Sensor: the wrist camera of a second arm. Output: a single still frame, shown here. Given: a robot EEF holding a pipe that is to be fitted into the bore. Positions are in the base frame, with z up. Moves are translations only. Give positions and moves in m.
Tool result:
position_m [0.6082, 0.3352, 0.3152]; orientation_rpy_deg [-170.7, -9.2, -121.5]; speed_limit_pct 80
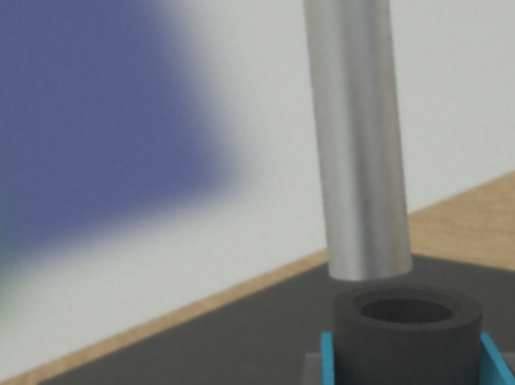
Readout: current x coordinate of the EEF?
0.6082 m
